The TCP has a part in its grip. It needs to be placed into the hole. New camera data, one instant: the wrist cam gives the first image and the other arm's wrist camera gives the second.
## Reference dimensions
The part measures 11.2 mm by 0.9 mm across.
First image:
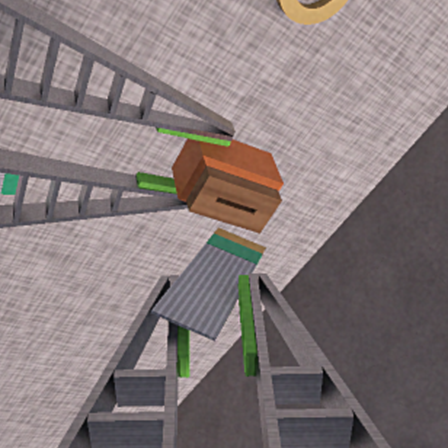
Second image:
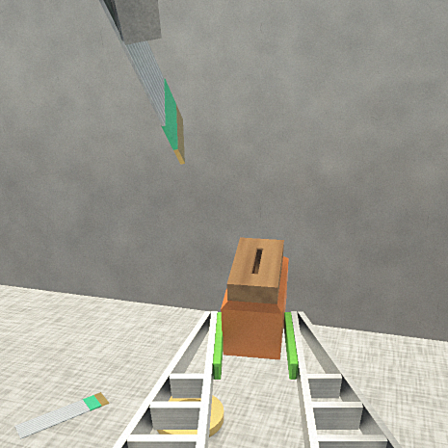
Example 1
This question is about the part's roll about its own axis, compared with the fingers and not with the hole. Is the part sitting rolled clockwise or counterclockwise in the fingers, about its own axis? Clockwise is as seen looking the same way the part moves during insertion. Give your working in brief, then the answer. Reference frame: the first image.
Across its tip, its midline runs from (217, 229) to (265, 249)
Square in the fingers, that would run from (216, 237) to (267, 240)
So it's rolled about 20° clockwise
Answer: clockwise
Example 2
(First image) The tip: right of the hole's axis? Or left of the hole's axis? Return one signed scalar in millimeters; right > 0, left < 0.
-1.0
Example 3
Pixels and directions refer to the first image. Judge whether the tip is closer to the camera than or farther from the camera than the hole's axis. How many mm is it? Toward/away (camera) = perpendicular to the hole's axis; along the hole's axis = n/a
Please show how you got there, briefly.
The first image: tip at (241, 239), hole at (235, 206)
The second image: tip at (181, 141), hole at (257, 260)
Let g be the gap along the axis, d the offset away from the first image's camera, and s the offset to the right in the first image
s ≈ -1.0 mm
In the first image it looks 7.1 mm out along the axis: 0.63 g + 0.78 d = 7.1
In the second image it looks -14.8 mm across the axis (right is positive): 0.81 d - 0.59 s = -14.8
Solving: g = 34.8 mm, d = -19.0 mm
Answer: 19.0 mm closer
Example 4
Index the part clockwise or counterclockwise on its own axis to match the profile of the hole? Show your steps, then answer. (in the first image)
Across its tip, its midline runs from (217, 229) to (265, 249)
Matched to the hole, that would run from (219, 225) to (263, 252)
So it's rolled about 10° counterclockwise
Answer: clockwise
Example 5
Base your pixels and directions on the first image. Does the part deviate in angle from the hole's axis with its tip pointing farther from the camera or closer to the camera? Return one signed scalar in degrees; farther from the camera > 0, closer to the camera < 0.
27
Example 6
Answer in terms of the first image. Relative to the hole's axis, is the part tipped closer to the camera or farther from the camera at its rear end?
closer
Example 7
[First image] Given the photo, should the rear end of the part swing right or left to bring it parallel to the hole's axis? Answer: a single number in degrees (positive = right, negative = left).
17
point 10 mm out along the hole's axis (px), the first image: (242, 229)
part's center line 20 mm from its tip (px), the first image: (218, 272)
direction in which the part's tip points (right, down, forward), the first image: [0.28, -0.33, 0.90]
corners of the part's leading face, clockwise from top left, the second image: (178, 120), (183, 119), (184, 163), (180, 164)
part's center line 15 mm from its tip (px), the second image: (152, 78)
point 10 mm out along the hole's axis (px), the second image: (257, 226)
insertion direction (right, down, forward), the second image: [0.01, 0.81, 0.59]
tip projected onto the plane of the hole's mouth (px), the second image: (194, 287)
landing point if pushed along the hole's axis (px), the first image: (214, 150)
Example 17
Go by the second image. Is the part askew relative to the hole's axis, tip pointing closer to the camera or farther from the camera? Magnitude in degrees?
29° farther
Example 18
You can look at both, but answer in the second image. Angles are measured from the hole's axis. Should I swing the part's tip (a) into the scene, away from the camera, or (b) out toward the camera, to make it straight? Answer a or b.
b
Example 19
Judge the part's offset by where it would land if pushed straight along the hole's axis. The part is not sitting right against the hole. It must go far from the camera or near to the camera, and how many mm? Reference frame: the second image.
Far from the camera, by 10.8 mm.
